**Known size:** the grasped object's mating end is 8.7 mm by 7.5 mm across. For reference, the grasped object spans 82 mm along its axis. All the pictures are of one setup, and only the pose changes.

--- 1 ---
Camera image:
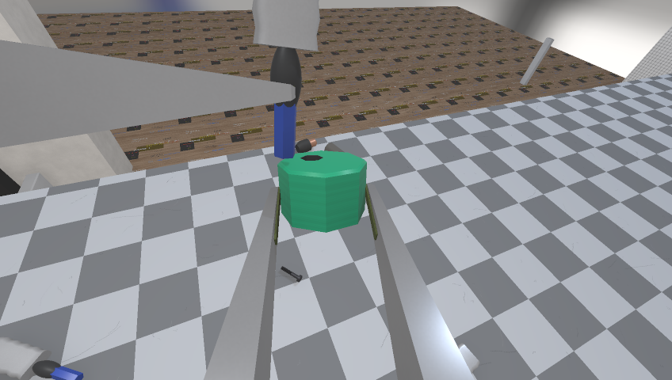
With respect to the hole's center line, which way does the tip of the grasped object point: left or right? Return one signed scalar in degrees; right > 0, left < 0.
-5
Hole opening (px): (311, 157)
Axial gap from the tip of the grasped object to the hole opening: 3.2 mm

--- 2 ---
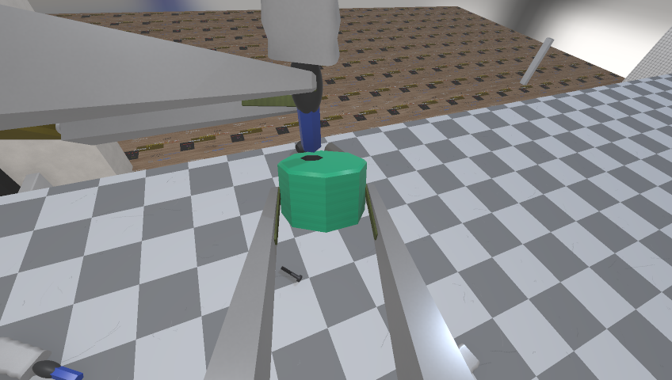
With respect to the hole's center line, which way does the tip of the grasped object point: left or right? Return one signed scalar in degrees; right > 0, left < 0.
+2
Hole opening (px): (311, 157)
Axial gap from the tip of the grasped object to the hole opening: 5.7 mm

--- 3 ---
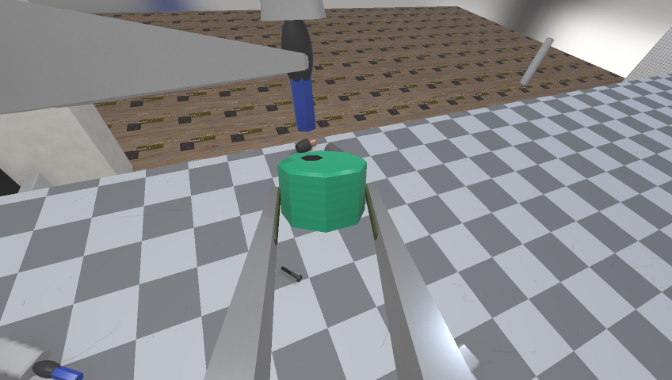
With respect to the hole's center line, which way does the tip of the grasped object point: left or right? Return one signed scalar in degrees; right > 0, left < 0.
+4
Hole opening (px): (311, 157)
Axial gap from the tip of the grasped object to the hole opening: 12.8 mm

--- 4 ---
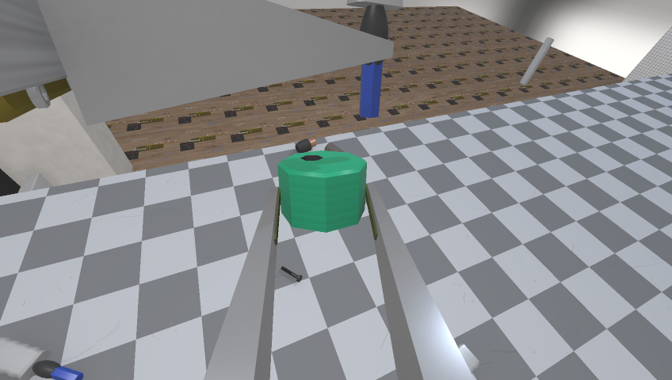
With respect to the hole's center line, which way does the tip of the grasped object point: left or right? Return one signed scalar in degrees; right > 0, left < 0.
-1
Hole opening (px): (311, 157)
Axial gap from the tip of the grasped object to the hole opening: 17.5 mm

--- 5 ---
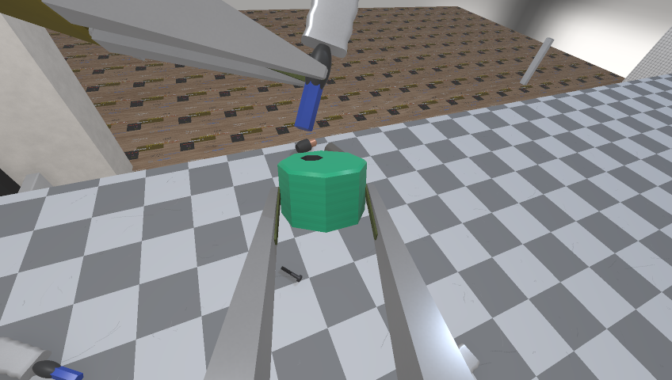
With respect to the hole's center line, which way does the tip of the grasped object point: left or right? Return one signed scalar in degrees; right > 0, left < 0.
-17
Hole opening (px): (311, 157)
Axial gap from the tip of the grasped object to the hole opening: 10.5 mm

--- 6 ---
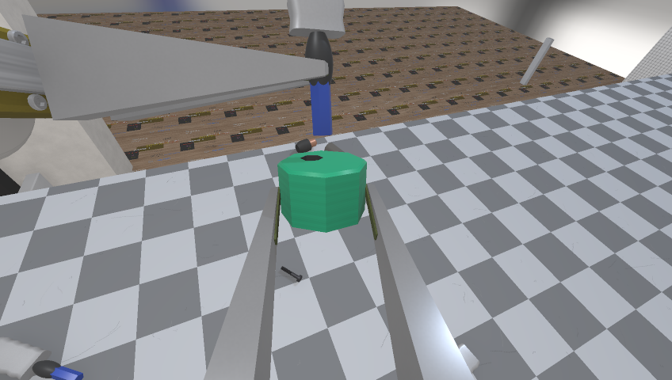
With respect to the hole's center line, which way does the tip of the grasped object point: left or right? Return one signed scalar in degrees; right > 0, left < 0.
+2
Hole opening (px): (311, 157)
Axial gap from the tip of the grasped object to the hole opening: 9.9 mm
